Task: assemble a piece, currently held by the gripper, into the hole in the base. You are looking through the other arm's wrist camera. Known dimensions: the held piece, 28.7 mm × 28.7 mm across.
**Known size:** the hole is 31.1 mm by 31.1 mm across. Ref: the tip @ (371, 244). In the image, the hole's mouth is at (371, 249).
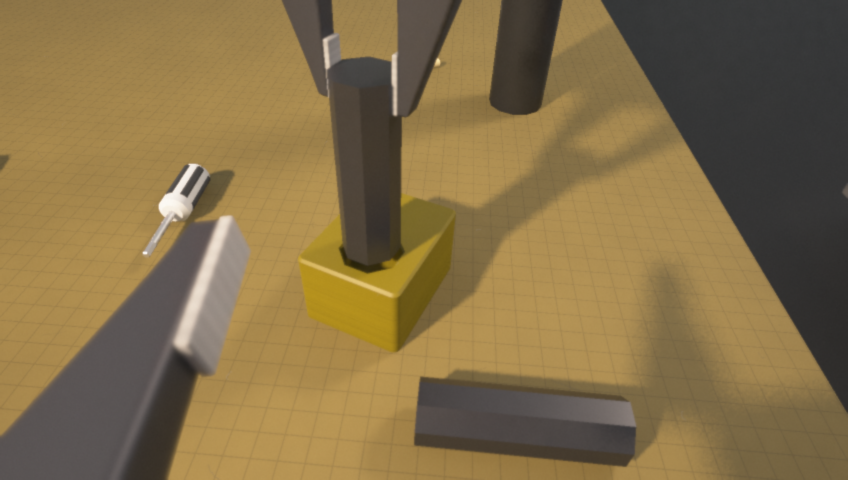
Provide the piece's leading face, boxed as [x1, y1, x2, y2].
[343, 226, 399, 264]
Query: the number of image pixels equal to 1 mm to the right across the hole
1.9
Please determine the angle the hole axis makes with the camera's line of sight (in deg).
47
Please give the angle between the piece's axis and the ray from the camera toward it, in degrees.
48
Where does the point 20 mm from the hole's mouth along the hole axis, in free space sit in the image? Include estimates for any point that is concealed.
(370, 221)
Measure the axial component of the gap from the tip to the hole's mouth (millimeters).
3.6
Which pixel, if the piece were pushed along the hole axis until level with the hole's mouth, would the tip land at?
(371, 249)
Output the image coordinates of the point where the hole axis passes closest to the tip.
(371, 244)
